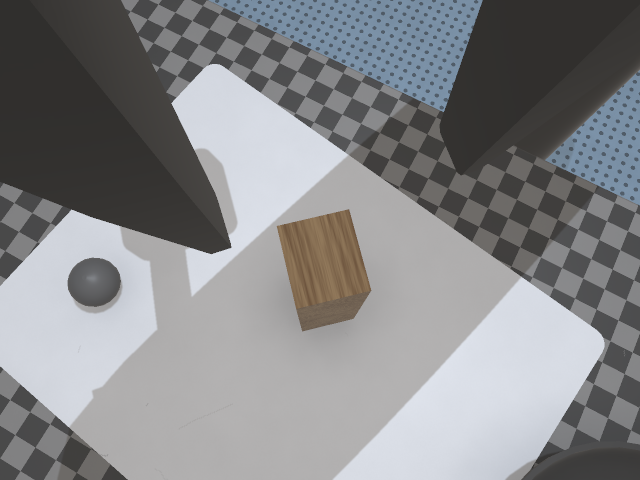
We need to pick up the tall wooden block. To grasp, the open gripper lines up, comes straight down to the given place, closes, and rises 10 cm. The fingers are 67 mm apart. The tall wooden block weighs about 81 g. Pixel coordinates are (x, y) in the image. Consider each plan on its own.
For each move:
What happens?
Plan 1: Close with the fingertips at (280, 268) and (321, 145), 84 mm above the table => A finger hits the tall wooden block on the way in.
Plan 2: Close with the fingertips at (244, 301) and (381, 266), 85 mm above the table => It's held firmly, and lifts cleanly.
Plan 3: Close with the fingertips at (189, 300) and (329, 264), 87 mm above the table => A finger hits the tall wooden block on the way in.
